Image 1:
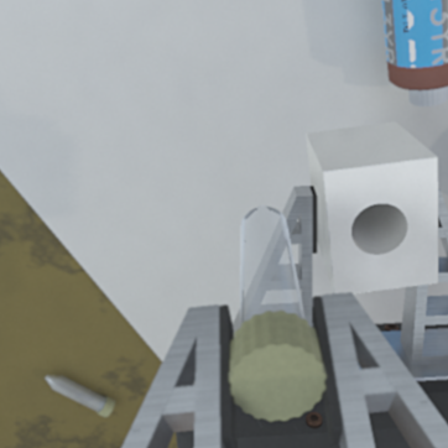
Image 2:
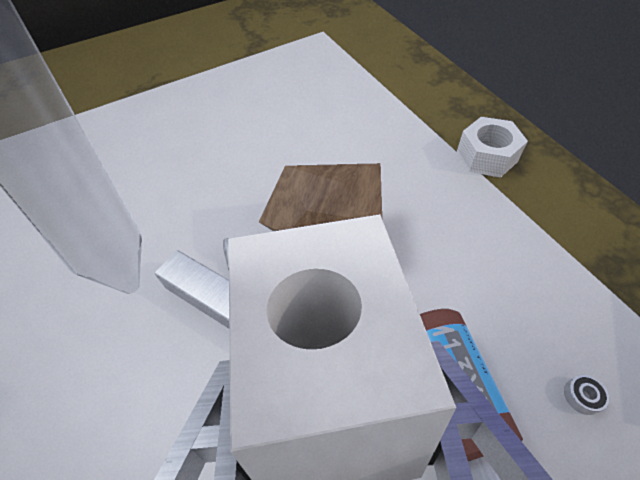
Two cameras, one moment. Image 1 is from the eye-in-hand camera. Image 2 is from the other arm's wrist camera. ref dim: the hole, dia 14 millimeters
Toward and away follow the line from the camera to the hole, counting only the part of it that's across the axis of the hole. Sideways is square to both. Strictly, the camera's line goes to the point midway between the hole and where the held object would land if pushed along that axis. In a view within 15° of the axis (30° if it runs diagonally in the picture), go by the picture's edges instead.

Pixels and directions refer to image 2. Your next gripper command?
Move the held sample tube 0.0235 m right and 0.0174 m toward the camera. Then push it straight in.

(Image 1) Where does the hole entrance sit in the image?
(379, 229)

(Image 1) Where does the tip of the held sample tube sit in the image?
(262, 210)

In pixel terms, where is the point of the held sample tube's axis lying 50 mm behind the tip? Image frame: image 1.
(275, 354)

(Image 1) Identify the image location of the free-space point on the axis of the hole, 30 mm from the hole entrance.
(420, 301)

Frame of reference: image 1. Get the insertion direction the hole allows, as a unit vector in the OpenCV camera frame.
[-0.05, -0.33, 0.94]

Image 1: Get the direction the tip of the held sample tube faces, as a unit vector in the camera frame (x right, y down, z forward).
[-0.05, -0.33, 0.94]

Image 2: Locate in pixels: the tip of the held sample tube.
(131, 287)

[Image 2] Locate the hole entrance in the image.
(314, 305)

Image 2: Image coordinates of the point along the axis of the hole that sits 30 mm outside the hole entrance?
(290, 123)

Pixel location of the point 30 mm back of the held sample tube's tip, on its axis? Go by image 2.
(12, 113)

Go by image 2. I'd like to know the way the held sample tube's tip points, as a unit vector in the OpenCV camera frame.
[0.06, 0.68, 0.73]

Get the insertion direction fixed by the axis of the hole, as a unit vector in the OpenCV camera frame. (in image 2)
[0.06, 0.68, 0.73]

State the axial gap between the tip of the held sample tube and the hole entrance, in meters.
0.0002 m

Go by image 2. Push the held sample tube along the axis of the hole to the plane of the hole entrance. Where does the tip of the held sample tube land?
(131, 287)

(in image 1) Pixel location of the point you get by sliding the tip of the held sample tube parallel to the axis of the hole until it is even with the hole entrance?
(262, 210)
